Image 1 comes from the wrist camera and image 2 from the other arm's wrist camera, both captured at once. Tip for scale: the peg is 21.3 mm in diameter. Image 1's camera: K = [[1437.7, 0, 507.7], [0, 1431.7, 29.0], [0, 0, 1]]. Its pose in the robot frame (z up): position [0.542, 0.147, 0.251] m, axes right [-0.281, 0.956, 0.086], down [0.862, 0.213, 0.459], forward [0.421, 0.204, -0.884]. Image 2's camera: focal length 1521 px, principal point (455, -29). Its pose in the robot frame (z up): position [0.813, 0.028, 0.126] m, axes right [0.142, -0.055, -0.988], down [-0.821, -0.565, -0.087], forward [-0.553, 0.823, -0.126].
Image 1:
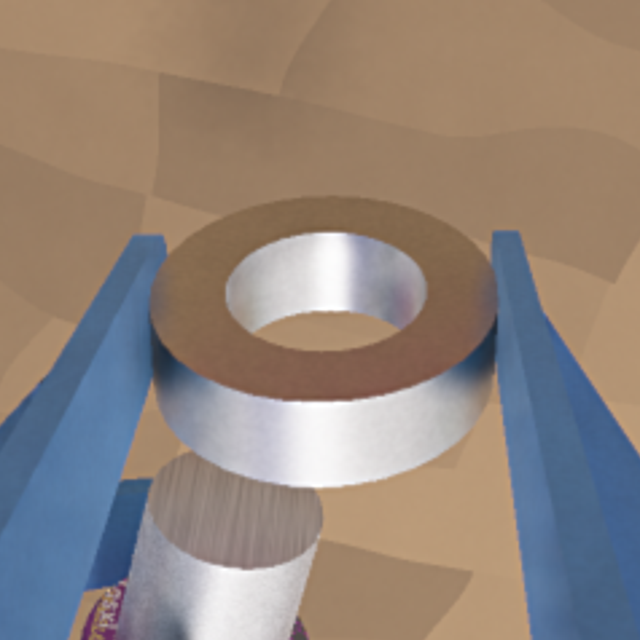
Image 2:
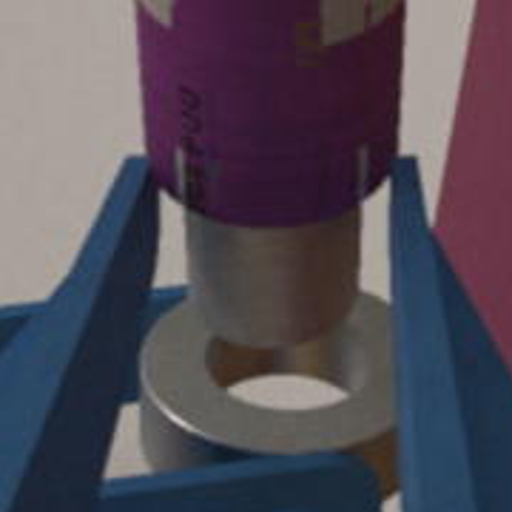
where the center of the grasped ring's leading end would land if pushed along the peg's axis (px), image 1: (288, 502)
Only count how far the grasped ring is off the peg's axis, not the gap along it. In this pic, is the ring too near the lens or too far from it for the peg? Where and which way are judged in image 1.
Too far
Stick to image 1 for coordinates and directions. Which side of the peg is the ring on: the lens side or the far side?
the far side
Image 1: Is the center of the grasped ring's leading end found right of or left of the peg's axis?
right
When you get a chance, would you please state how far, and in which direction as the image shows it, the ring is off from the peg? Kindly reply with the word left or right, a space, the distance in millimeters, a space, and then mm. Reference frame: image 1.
right 6 mm
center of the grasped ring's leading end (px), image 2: (289, 355)
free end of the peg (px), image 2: (274, 283)
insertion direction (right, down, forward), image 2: [0.06, -0.83, -0.56]
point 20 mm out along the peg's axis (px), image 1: (273, 370)
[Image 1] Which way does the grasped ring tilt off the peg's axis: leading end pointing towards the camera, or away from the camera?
away
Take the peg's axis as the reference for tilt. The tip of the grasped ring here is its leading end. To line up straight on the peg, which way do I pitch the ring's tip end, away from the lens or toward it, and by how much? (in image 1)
Toward the lens, 4.6°
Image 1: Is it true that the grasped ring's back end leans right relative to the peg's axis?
no
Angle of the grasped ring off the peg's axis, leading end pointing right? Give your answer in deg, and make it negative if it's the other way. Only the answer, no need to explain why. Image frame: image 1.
12.4
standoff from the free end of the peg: 20 mm
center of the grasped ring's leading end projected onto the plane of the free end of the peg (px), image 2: (290, 247)
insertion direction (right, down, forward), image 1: [-0.27, 0.90, 0.35]
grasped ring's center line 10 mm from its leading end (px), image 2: (285, 417)
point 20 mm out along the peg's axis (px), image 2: (274, 391)
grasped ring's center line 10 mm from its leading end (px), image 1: (326, 299)
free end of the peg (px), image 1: (237, 504)
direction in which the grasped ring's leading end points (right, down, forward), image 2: [0.10, -0.93, -0.36]
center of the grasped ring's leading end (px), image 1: (326, 368)
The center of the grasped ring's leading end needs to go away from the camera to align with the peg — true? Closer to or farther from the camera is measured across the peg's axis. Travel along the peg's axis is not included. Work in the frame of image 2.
no
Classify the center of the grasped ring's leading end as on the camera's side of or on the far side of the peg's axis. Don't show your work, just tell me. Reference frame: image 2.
far side
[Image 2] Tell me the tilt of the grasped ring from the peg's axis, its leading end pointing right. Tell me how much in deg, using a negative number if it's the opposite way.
3.3
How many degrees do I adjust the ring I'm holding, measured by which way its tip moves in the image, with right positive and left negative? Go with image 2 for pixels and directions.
-3.3°
